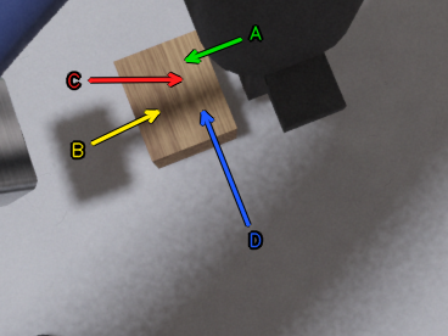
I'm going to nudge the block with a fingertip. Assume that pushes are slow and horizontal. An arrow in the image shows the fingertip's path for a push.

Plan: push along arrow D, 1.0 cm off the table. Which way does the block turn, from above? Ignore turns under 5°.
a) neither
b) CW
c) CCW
c
